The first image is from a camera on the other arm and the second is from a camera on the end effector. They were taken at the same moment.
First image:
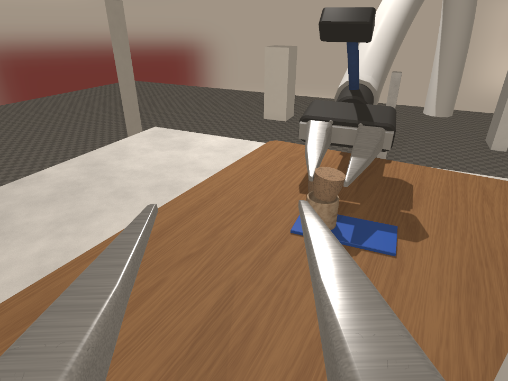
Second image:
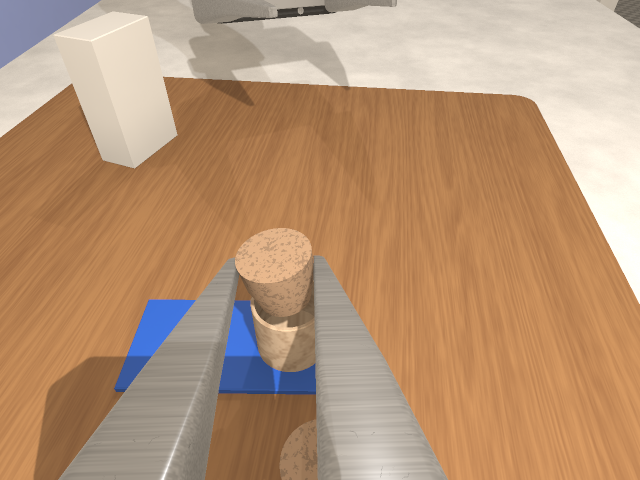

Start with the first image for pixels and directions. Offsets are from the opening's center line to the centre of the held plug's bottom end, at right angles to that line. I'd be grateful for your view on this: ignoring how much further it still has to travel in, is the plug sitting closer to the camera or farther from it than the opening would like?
closer
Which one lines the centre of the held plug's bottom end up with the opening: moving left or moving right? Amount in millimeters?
left, 1.1 mm
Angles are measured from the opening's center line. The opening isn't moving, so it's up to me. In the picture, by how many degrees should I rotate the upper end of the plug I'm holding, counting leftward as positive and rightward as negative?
7.5°
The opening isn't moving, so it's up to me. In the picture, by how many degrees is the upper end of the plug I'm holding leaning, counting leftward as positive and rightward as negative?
-7.5°
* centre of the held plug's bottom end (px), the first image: [324, 195]
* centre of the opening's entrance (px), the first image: [323, 196]
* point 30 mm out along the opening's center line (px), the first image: [326, 168]
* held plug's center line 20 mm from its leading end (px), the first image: [329, 177]
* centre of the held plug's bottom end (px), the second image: [285, 295]
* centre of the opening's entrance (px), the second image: [288, 299]
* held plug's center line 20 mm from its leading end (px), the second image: [275, 261]
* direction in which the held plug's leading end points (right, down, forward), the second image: [0.13, 0.73, 0.67]
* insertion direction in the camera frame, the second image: [0.00, 0.74, 0.68]
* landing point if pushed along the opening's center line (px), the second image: [285, 298]
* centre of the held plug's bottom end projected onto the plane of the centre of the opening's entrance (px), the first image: [324, 197]
